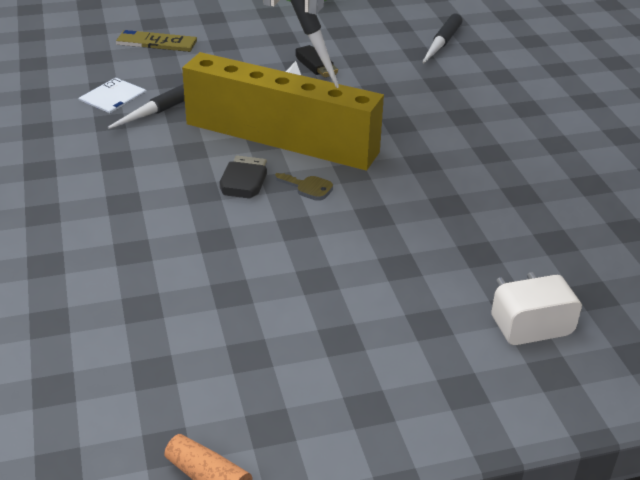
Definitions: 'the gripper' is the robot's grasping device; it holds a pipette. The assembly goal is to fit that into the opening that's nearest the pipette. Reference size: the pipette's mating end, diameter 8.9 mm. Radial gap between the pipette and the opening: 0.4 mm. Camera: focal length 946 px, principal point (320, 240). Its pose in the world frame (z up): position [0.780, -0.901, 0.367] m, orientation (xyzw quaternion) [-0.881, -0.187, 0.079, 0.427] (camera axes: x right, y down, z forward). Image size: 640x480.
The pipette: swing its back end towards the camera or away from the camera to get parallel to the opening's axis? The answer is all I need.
Towards

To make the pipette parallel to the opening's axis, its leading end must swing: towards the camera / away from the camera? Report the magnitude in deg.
Away, 11 deg

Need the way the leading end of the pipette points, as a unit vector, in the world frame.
[0.45, -0.01, -0.89]

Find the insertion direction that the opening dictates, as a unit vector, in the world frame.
[0.00, 0.00, -1.00]

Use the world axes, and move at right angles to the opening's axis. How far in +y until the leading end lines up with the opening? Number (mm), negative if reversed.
-0.2

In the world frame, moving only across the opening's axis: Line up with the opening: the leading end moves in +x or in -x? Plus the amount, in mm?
-x, 1.8 mm

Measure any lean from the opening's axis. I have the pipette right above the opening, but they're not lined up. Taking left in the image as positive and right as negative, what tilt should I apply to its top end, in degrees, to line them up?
-25°

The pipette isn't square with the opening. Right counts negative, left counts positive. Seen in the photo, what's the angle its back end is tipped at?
25°

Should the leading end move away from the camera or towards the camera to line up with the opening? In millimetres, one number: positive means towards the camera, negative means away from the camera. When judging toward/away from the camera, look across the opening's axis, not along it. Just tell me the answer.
-0.5

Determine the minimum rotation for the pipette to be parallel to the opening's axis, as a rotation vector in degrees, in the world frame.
[1, 27, 0]

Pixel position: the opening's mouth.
(335, 93)

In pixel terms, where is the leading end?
(337, 87)

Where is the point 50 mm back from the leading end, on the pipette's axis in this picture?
(307, 17)

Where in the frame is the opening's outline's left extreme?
(327, 92)

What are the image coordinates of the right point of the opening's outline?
(342, 93)

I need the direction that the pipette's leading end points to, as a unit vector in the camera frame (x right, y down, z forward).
[0.39, 0.82, 0.41]

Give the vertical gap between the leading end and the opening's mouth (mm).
4.7 mm

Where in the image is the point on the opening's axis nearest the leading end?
(335, 86)

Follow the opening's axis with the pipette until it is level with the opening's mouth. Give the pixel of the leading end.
(337, 93)

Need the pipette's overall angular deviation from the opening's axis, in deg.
27 deg
